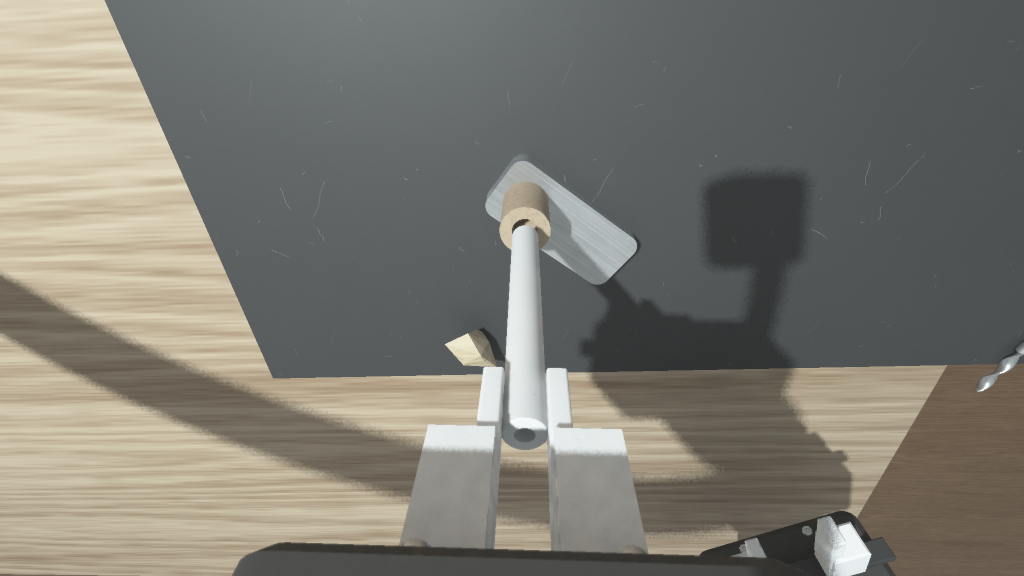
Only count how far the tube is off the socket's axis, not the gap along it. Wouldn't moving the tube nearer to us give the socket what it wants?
No
